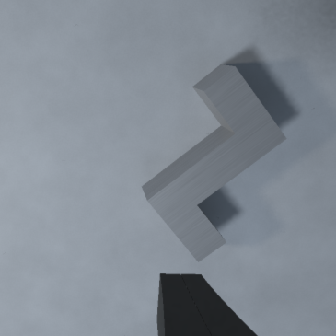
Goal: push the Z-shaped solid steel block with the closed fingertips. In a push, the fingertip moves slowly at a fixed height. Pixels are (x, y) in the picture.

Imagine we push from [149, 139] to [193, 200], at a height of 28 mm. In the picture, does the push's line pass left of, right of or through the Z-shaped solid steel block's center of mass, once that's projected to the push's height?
Left of it

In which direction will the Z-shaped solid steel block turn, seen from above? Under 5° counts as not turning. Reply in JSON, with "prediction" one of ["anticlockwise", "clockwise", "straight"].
{"prediction": "anticlockwise"}
